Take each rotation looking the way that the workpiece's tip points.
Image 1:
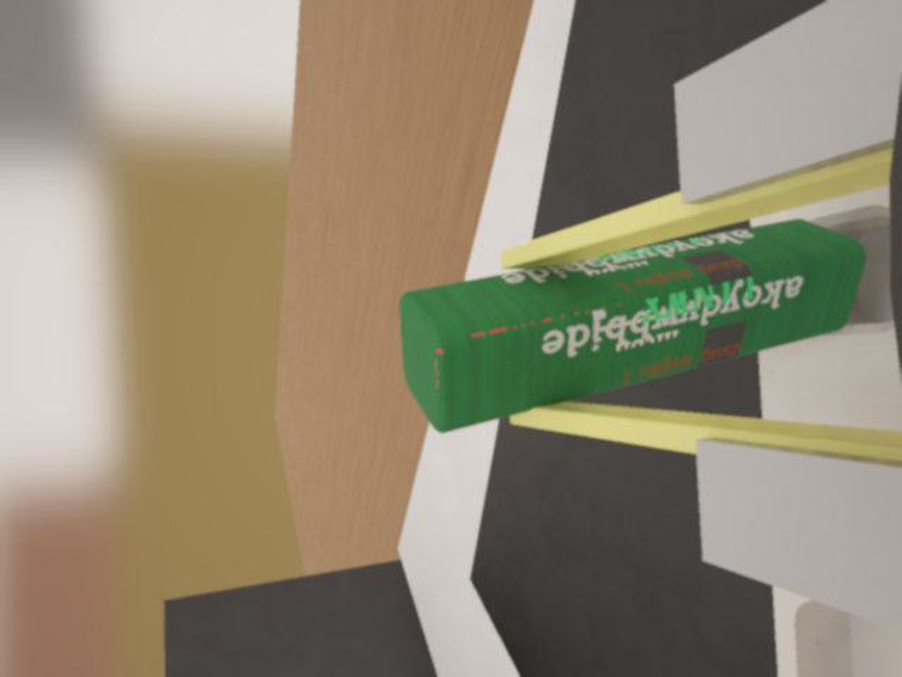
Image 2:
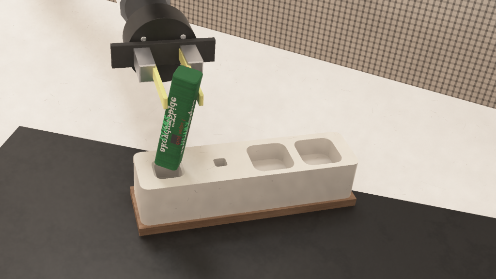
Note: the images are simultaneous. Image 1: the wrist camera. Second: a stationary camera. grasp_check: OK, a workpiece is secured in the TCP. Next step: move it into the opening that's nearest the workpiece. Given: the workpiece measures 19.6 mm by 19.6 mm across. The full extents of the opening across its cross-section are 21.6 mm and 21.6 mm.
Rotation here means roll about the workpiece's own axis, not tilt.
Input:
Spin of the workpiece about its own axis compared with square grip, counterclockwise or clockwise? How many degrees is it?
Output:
Clockwise, 29.5°
